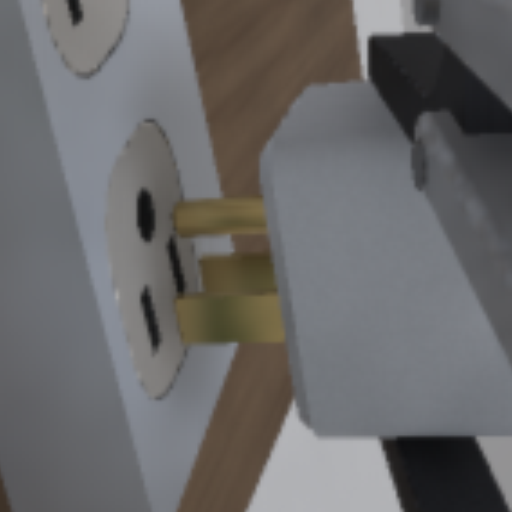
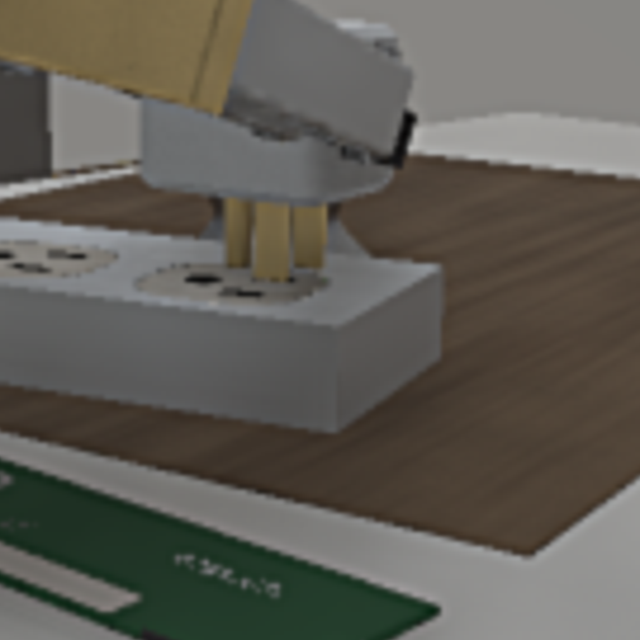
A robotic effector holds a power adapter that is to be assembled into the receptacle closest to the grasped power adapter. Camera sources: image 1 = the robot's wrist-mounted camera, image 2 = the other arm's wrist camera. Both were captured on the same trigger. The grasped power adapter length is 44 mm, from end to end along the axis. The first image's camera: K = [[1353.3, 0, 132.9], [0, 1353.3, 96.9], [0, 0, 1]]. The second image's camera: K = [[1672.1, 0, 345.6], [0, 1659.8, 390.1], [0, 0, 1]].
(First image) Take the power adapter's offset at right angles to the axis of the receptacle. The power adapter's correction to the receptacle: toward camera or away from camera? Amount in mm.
Toward camera, 6.5 mm.
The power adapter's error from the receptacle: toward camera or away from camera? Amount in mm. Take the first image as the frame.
Away from camera, 6.5 mm.
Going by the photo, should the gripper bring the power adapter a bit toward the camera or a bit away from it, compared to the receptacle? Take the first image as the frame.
A bit toward the camera, 6.5 mm.
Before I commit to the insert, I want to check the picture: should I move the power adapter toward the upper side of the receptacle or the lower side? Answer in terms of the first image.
Move it toward the upper side in the picture.
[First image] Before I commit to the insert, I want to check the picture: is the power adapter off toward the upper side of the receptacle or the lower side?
It's off toward the lower side in the picture.
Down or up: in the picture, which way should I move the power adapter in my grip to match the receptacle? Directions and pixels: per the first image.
up
